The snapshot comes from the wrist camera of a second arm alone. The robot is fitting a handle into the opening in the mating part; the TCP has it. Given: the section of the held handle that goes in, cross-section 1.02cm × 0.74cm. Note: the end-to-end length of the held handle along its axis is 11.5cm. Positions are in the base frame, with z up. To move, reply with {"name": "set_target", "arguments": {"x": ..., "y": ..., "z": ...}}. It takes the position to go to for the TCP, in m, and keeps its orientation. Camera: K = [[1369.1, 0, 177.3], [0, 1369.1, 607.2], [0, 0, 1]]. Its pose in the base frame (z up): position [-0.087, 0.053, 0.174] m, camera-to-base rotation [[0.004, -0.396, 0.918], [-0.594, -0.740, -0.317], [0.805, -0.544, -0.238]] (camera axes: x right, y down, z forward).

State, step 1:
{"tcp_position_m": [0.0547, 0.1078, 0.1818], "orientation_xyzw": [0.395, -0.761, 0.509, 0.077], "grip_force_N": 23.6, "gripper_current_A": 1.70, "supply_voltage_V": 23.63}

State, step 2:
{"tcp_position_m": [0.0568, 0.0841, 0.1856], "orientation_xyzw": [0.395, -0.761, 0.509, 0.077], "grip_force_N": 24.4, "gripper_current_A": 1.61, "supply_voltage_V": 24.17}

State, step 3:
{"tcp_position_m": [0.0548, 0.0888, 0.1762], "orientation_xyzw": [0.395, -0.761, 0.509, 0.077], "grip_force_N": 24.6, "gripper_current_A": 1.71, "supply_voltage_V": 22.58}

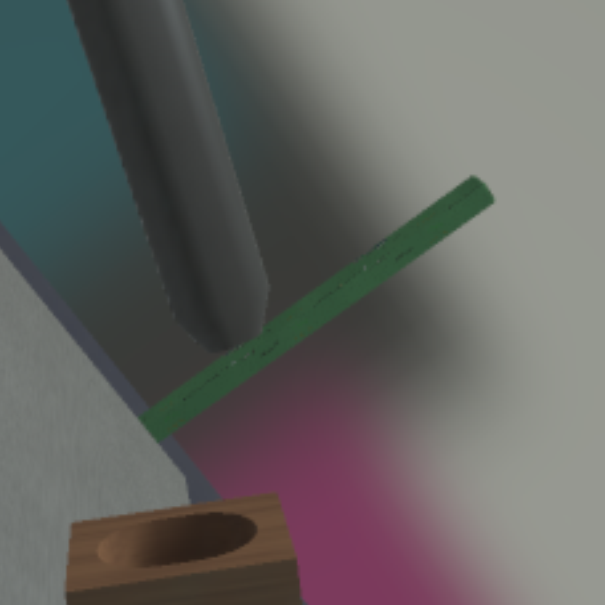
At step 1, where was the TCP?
[0.0547, 0.1078, 0.1818]
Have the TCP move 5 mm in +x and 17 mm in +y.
{"name": "set_target", "arguments": {"x": 0.0598, "y": 0.1058, "z": 0.1762}}
